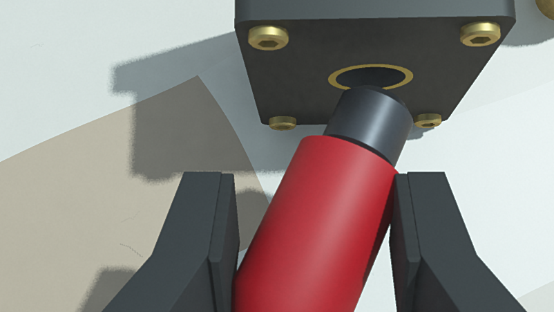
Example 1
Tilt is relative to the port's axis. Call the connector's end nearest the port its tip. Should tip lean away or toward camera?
toward

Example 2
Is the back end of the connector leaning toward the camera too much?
Yes

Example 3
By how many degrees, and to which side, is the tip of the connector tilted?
24° to the right

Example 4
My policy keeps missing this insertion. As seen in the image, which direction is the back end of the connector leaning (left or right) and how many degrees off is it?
Left, 24 degrees

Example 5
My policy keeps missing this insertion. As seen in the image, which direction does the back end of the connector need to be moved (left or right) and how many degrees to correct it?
Right, 24 degrees

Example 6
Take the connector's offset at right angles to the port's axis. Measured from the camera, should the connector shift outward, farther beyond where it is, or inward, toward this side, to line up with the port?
Outward

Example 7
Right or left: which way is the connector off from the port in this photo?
It's off to the right.
